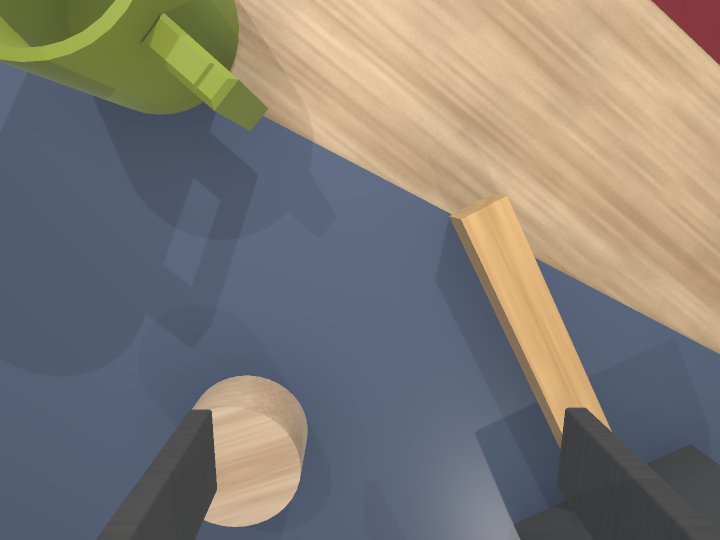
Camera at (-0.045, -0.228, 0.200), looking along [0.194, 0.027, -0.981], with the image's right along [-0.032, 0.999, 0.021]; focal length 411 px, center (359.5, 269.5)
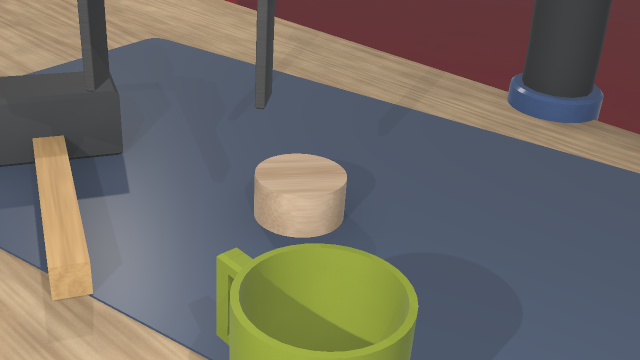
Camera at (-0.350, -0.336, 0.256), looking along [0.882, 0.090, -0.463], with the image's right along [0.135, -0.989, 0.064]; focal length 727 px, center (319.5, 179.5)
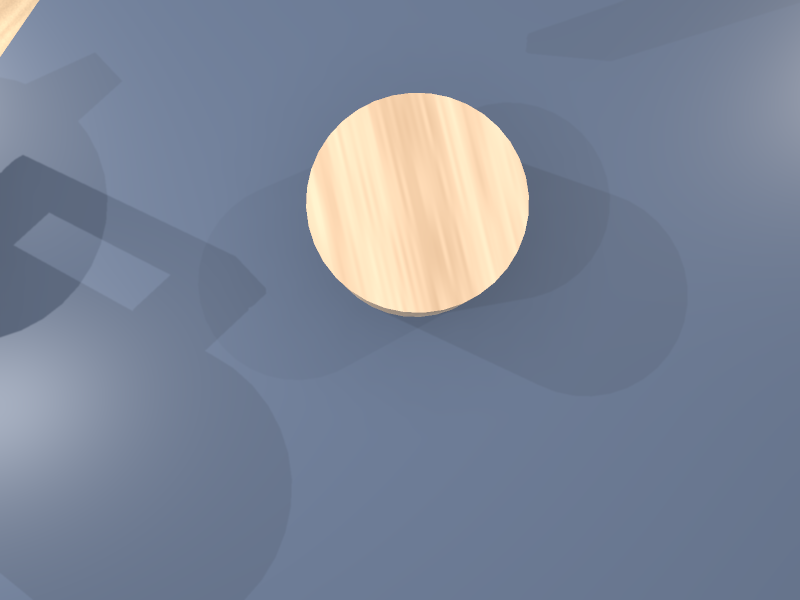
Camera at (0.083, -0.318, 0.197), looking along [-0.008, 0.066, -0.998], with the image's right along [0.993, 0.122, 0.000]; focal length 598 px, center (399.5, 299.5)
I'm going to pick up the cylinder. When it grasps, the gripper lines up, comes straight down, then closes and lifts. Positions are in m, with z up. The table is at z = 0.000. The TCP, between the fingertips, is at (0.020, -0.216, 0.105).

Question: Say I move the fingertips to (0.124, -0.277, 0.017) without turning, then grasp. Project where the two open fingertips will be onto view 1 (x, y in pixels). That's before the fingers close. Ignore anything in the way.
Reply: (159, 522) and (333, 520)

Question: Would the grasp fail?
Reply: Yes
